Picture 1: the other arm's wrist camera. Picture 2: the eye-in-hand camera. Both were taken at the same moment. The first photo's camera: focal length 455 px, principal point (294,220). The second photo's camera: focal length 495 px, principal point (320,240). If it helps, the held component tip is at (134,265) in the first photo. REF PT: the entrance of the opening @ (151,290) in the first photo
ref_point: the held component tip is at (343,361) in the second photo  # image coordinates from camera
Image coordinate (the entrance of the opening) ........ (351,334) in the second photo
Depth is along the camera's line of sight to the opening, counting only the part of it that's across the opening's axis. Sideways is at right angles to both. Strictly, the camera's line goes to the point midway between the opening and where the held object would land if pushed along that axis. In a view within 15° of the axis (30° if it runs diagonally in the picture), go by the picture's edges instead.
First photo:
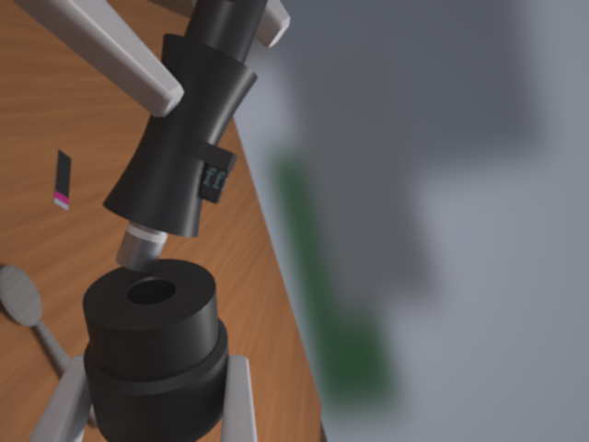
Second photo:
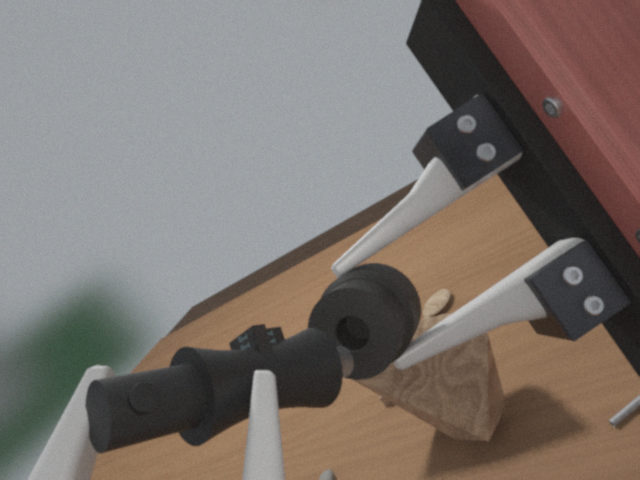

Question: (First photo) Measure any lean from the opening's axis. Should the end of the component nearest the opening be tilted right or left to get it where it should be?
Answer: right
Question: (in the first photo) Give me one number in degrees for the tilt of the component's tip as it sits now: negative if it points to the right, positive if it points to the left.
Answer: +26°
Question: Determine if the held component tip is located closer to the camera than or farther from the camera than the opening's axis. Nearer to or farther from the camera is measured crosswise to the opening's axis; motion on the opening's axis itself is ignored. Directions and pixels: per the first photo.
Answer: Farther
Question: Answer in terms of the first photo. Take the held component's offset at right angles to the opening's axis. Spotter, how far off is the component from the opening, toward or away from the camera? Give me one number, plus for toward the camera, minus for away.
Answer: -5.2 mm
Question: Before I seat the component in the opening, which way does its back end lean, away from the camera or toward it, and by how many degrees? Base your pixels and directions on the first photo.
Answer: Away from the camera, by 12 degrees.
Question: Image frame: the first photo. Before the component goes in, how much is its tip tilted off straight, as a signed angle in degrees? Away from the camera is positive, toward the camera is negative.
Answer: -12°
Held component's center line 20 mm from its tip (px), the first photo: (177,151)
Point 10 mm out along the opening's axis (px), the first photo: (144,233)
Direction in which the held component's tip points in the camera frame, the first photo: [-0.37, 0.93, 0.07]
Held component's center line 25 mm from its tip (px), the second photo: (244,383)
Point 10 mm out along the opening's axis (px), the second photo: (337,349)
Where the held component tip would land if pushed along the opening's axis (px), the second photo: (345,358)
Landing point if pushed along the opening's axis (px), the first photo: (136,275)
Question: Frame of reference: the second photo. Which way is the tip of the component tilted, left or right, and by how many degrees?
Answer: Right, 28 degrees
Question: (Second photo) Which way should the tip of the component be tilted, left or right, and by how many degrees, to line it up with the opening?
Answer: Left, 28 degrees
